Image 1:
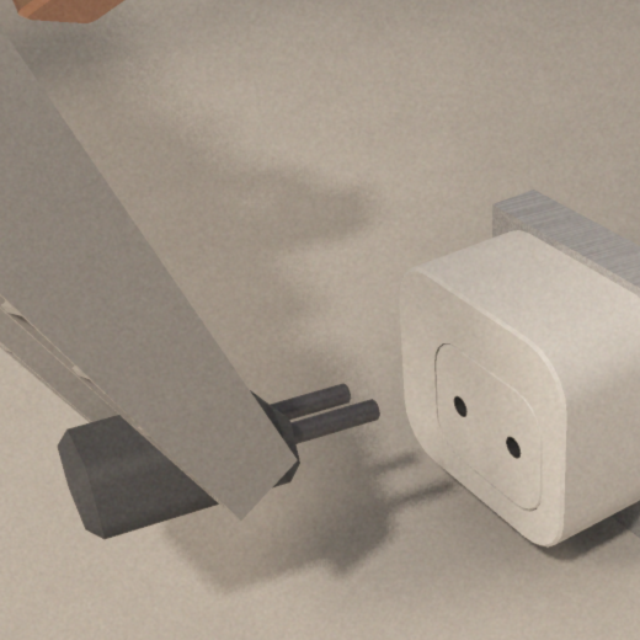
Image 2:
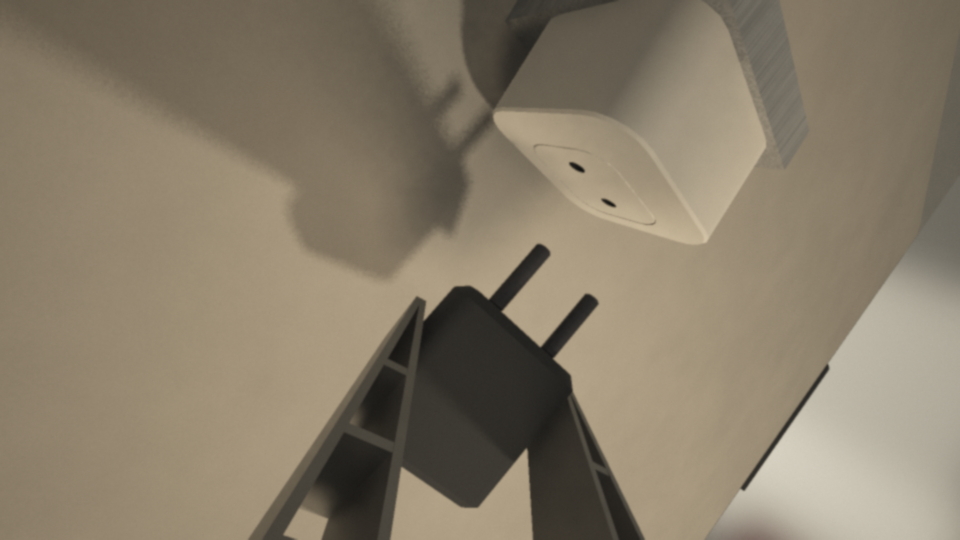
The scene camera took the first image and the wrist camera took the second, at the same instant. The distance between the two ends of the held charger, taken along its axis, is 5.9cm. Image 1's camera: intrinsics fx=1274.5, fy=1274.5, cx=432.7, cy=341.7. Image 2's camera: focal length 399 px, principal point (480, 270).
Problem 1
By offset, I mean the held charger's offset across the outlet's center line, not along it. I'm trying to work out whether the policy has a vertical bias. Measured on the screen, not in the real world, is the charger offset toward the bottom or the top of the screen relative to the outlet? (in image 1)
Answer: Top
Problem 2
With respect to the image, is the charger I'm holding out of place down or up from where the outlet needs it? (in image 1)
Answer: up
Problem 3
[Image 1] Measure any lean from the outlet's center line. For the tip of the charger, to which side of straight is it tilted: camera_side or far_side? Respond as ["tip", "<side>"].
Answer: ["tip", "camera_side"]
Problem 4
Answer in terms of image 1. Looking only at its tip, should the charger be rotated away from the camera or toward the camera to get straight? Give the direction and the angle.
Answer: Away from the camera, 9°
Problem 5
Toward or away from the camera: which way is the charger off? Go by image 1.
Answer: Toward the camera
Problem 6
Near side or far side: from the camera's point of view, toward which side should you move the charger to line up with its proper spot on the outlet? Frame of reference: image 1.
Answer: Far side
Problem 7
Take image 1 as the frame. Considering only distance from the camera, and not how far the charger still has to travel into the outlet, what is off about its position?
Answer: It is too close to the camera
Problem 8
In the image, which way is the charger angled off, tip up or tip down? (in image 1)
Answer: Tip down
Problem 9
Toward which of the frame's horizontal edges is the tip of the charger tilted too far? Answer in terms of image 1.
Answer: Toward the bottom edge
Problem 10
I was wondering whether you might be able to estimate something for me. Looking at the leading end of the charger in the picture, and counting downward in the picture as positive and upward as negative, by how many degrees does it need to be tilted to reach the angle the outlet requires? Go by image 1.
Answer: -7°
